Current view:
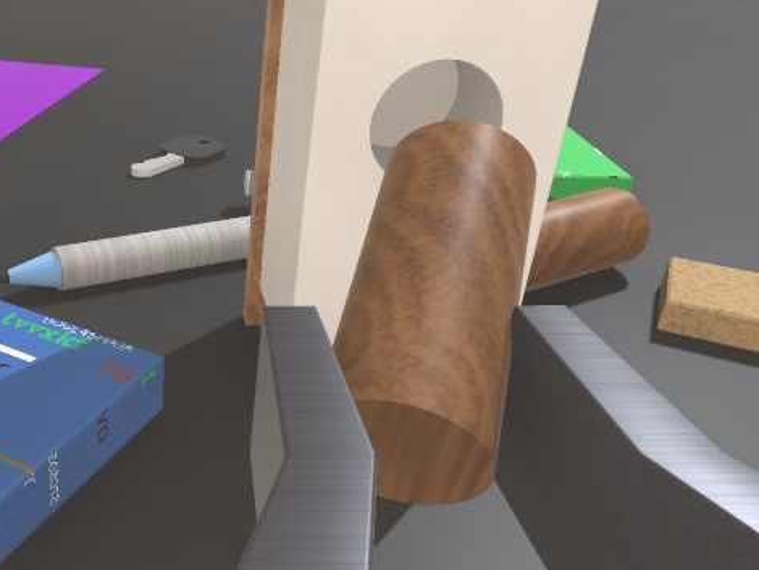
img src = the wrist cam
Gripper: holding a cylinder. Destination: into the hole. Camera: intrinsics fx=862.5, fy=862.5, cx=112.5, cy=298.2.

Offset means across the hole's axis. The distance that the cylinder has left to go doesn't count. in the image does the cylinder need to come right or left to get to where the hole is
right
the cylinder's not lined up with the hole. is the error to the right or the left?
to the left
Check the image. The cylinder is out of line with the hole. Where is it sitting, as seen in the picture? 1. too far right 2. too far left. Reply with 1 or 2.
2
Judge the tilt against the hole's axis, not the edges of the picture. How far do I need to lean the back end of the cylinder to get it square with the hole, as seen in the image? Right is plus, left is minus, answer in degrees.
22°
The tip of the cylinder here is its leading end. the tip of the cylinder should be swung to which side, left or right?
left
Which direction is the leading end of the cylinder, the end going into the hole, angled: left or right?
right
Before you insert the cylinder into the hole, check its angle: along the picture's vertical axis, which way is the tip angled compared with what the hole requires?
Up
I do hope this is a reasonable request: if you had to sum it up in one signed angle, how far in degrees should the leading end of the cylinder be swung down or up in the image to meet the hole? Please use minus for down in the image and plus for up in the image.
-22°
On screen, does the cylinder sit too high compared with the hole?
No
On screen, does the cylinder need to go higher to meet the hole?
Yes
